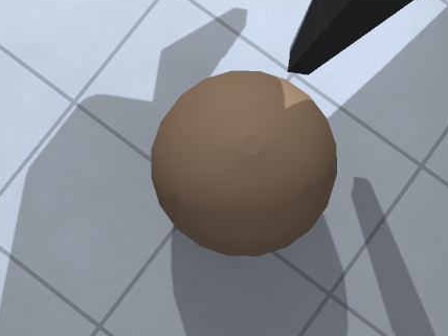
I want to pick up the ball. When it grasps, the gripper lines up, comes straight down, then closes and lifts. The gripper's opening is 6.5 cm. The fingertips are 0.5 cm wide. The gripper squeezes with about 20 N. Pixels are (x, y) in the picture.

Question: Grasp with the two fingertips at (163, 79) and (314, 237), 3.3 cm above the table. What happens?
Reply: It's held firmly, and lifts cleanly.
